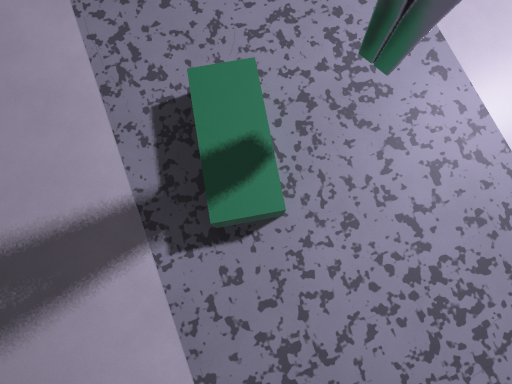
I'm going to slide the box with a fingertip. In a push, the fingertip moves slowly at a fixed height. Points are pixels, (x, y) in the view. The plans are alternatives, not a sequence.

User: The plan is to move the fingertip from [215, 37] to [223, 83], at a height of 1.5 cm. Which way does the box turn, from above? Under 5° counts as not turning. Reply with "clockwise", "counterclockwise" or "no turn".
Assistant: no turn

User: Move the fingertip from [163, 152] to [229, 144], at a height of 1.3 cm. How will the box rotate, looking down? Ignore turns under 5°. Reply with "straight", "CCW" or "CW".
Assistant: straight

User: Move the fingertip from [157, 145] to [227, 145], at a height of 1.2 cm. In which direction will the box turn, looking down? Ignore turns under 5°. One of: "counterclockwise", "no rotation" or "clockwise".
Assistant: no rotation

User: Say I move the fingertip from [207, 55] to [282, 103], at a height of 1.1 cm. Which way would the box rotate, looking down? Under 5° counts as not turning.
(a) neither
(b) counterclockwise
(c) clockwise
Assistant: c

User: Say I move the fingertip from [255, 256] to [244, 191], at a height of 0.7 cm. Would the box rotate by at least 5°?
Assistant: No

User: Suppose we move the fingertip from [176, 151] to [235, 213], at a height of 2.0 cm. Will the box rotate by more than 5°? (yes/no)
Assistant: yes

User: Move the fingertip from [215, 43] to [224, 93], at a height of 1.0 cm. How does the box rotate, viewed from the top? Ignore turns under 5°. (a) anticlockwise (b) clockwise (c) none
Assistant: c

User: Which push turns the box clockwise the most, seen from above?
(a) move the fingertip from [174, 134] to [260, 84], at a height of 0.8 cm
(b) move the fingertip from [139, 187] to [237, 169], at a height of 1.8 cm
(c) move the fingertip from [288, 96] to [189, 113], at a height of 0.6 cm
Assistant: (a)

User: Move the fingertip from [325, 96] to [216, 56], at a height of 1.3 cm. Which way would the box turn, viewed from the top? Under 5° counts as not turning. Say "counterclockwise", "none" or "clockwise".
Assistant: counterclockwise

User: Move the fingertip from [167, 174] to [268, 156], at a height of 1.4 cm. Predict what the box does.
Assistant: It slides, and turns counterclockwise by about 50° (seen from above).
